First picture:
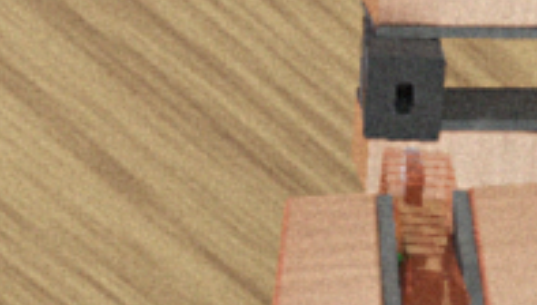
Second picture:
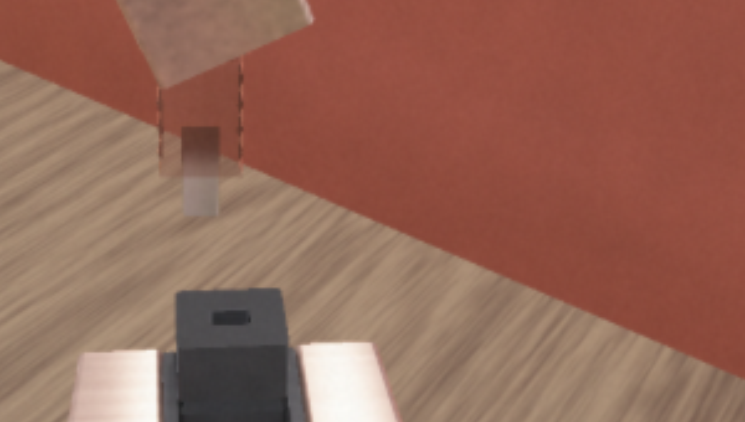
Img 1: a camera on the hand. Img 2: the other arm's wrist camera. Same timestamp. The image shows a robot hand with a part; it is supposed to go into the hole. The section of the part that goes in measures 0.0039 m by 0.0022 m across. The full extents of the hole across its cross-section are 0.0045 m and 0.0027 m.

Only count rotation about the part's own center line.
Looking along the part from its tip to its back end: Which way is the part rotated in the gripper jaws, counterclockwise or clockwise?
Counterclockwise
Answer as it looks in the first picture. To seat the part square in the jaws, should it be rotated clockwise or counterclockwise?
Counterclockwise
